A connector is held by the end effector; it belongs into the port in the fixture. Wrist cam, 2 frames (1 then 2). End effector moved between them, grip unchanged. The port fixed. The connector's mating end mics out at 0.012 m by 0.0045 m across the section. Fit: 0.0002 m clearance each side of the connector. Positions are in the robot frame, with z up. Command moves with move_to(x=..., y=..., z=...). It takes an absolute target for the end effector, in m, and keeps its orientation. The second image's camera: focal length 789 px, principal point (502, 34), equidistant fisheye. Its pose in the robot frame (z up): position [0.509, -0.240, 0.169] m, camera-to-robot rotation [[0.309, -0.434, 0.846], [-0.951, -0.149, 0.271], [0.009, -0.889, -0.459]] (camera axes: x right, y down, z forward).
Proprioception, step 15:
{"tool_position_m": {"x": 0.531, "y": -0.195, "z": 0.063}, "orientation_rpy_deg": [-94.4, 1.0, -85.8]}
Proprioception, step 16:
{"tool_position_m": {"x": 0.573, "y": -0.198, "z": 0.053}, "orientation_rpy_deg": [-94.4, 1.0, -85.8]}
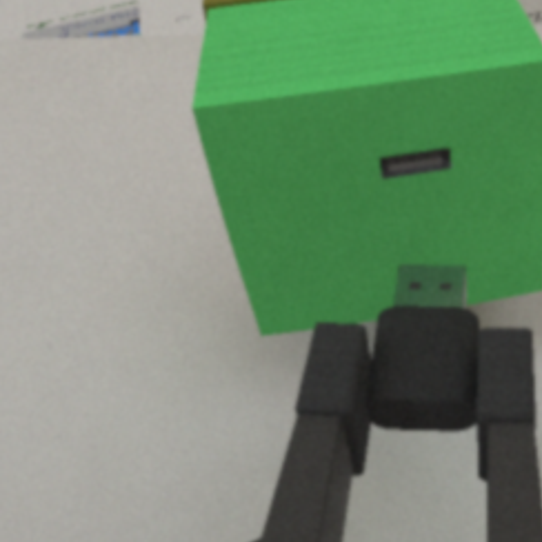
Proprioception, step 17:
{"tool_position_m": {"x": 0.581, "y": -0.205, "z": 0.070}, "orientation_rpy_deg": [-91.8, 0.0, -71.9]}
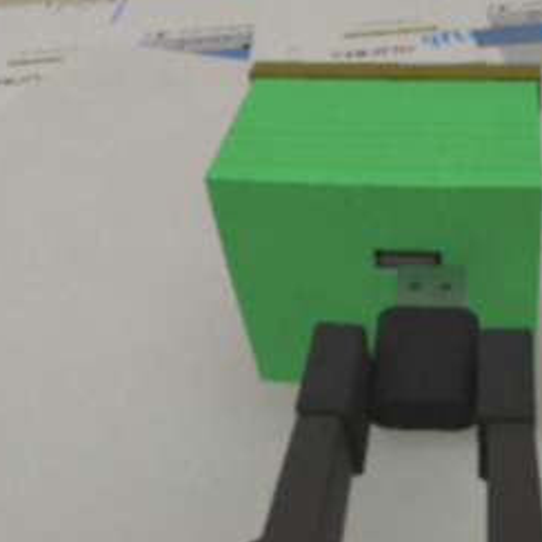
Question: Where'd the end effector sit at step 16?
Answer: {"x": 0.573, "y": -0.198, "z": 0.053}

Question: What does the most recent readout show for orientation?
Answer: [-91.8, 0.0, -71.9]

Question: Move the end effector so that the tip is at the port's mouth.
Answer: move_to(x=0.583, y=-0.199, z=0.070)
